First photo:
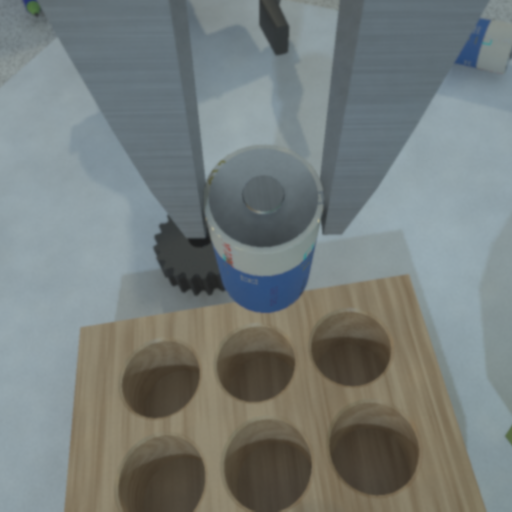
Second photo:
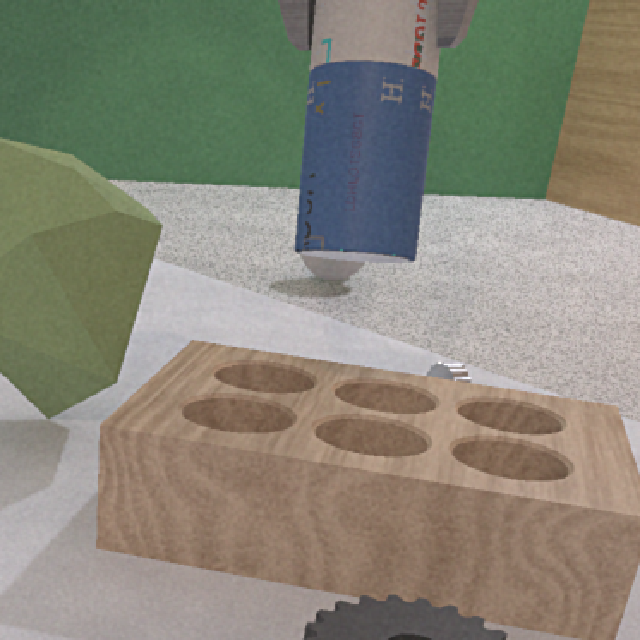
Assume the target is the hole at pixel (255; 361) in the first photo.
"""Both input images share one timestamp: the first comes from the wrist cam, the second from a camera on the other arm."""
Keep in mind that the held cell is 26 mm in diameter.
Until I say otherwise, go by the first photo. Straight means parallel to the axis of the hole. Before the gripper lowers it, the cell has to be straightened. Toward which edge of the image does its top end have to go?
Left
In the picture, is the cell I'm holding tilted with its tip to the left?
Yes
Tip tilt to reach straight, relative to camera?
14° toward the camera.
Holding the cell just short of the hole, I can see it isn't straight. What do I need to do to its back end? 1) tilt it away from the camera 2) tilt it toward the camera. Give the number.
1
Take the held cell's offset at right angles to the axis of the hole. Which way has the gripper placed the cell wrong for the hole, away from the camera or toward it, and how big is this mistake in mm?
Away from the camera, 9 mm.
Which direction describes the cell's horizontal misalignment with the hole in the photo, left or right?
Right
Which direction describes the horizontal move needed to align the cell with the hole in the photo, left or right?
Left
